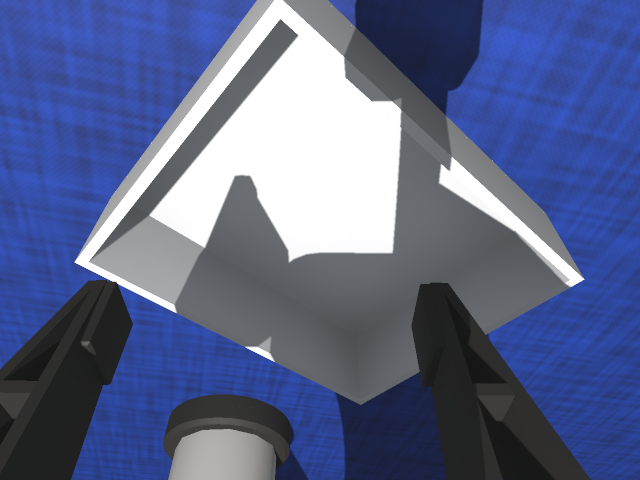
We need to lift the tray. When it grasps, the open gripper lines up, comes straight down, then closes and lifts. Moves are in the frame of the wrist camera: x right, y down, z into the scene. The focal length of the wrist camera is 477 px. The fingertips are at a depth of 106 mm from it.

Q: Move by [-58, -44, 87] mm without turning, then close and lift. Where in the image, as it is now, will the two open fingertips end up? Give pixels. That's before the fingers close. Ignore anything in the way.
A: [70, 166] and [228, 167]

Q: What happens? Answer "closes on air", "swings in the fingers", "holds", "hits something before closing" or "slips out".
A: holds
